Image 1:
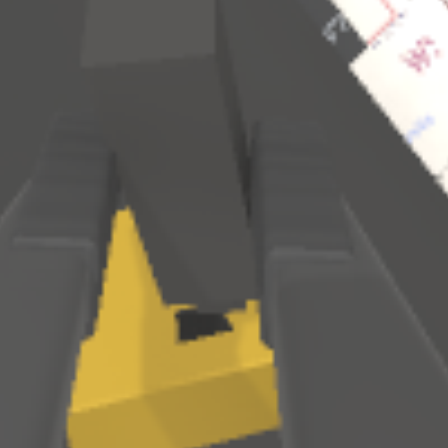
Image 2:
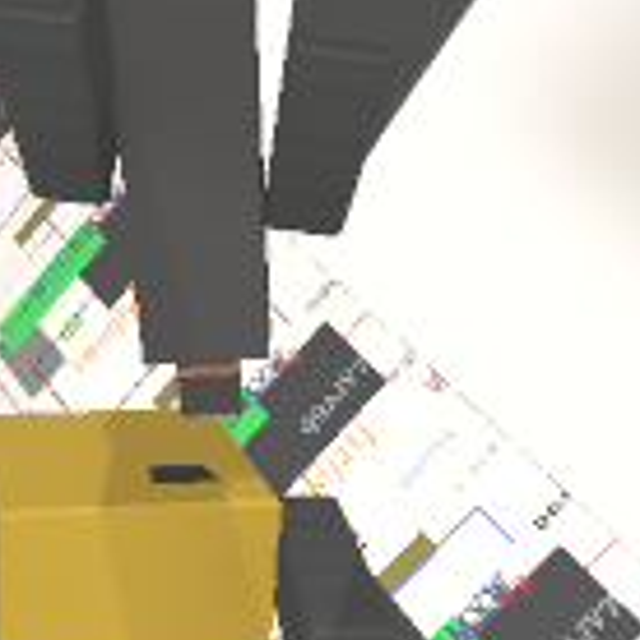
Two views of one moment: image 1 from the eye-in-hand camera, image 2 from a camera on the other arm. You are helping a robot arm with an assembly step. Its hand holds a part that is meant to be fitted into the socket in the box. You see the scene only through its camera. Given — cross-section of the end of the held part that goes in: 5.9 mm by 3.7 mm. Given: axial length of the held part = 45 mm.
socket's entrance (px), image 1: (201, 321)
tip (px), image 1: (222, 300)
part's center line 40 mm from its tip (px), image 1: (158, 58)
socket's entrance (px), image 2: (180, 473)
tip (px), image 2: (213, 409)
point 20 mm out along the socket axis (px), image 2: (189, 274)
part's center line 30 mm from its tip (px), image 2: (187, 81)
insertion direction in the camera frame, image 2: [-0.03, 0.91, 0.41]
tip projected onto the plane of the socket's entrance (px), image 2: (208, 484)
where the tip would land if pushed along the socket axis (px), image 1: (224, 337)
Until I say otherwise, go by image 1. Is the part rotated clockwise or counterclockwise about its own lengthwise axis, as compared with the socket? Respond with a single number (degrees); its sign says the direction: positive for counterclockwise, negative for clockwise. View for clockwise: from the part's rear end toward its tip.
-17
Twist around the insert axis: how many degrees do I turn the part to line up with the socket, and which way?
17°, counterclockwise
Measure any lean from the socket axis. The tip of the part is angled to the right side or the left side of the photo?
It is angled to the right side.
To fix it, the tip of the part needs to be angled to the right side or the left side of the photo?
It needs to be angled to the left side.
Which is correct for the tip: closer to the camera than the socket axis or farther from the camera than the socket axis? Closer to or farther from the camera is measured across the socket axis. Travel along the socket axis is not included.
closer
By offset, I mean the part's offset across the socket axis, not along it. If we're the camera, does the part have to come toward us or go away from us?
away from us
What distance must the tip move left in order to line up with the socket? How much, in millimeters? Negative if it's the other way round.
2.7
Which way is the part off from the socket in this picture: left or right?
right
